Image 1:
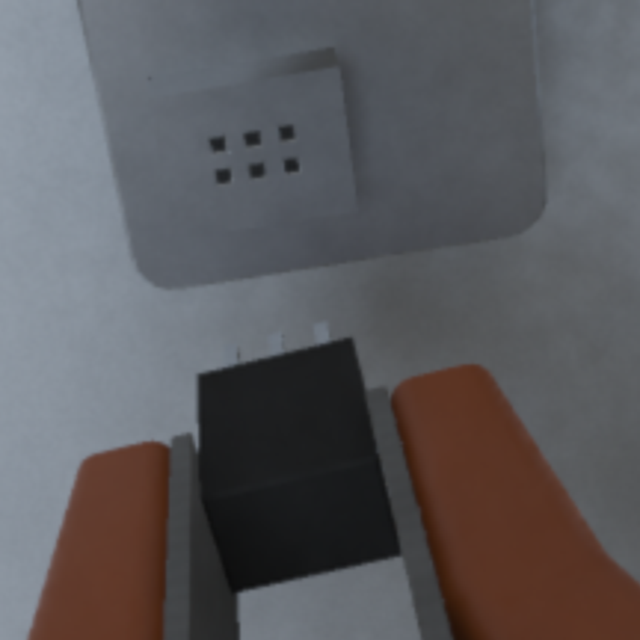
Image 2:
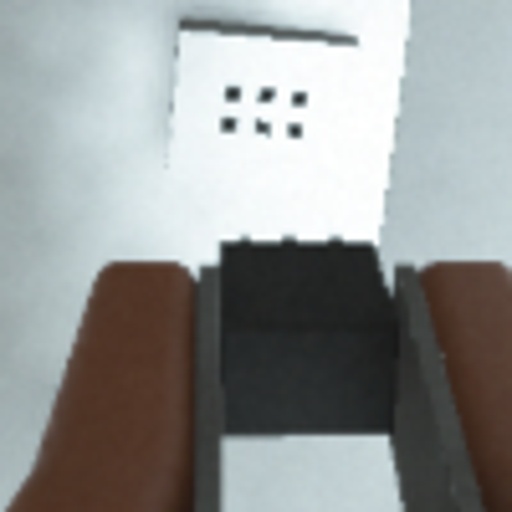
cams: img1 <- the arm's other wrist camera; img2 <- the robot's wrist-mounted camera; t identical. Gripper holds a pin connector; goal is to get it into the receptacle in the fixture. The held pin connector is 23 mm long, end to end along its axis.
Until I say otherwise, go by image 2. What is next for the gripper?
Roll the pin connector 6° clockwise, as seen from its rear end. Then guide it straight in.
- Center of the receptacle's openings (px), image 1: (255, 155)
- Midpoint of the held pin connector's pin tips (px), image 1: (281, 358)
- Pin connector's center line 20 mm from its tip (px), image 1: (300, 506)
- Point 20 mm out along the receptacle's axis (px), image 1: (265, 236)
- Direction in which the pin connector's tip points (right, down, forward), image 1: [-0.01, -0.47, 0.88]
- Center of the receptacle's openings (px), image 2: (264, 112)
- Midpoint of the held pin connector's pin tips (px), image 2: (288, 259)
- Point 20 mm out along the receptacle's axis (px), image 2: (274, 169)
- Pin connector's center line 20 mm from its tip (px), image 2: (306, 367)
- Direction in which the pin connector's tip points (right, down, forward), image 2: [-0.01, -0.32, 0.95]
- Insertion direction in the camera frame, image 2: [-0.01, -0.32, 0.95]
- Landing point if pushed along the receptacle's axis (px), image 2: (263, 112)
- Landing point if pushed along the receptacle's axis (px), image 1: (255, 154)
